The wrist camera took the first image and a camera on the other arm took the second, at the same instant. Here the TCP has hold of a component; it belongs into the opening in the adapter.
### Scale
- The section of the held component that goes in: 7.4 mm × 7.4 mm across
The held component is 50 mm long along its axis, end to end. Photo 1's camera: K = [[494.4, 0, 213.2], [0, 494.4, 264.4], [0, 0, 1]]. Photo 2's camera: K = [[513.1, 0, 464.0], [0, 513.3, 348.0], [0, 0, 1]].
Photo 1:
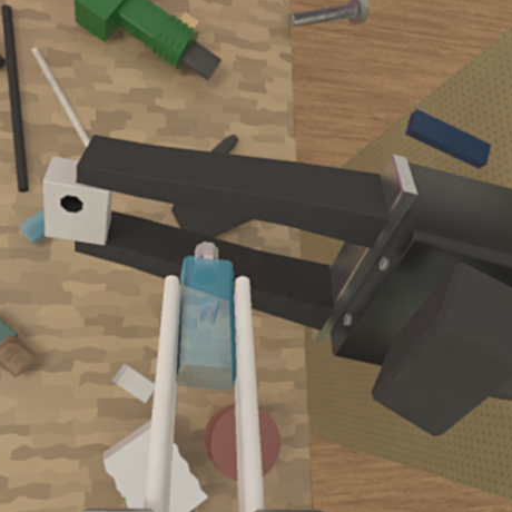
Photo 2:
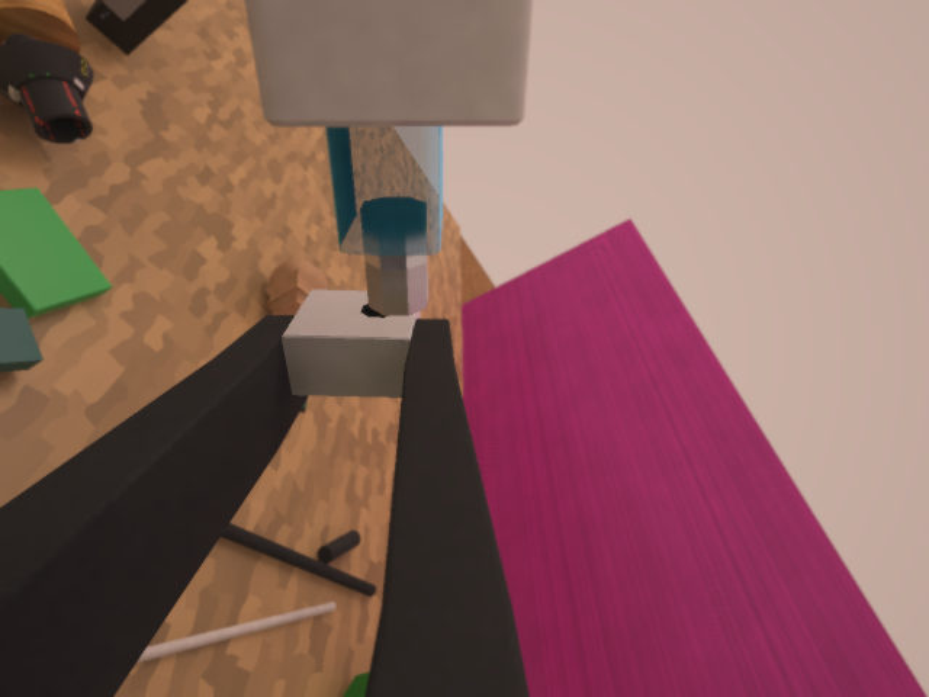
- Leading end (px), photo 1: (206, 249)
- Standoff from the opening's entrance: 26.7 mm
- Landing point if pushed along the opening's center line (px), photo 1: (206, 201)
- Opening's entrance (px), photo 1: (71, 204)
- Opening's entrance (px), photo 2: (379, 309)
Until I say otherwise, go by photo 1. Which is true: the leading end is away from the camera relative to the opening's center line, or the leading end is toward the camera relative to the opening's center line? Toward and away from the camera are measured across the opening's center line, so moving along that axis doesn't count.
Toward
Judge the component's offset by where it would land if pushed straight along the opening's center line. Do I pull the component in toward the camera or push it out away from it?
Push it out away from the camera, 12.9 mm.
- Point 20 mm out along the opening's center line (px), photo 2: (373, 227)
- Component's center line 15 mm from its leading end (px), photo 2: (392, 184)
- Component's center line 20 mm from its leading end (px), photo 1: (206, 294)
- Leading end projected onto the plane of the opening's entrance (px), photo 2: (406, 457)
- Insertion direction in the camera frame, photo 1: [0.00, -0.71, 0.70]
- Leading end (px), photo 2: (399, 303)
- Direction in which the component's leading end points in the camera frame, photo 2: [-0.02, 0.85, 0.53]
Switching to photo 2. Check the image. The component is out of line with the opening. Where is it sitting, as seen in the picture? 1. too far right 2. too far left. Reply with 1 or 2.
1
